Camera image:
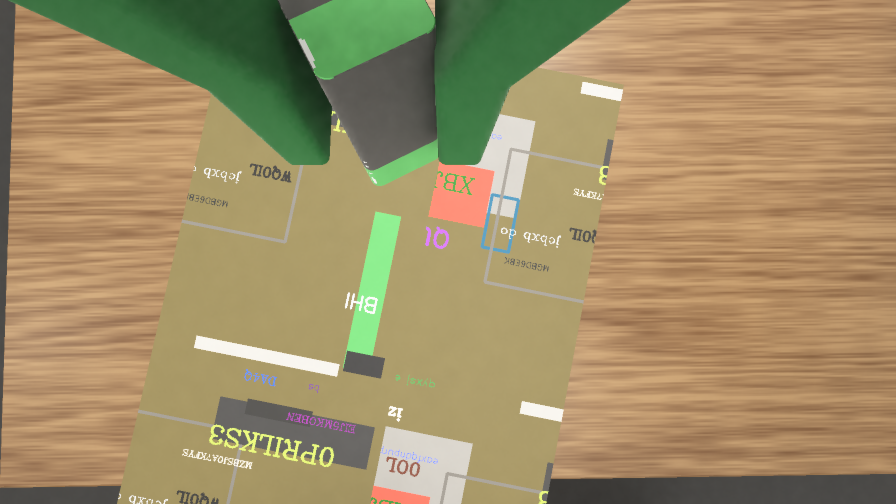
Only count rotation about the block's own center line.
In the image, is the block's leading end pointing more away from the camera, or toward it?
Away

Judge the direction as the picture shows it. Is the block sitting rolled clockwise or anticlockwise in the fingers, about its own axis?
Anticlockwise

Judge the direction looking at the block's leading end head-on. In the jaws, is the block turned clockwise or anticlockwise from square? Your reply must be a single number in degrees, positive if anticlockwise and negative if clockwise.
-27
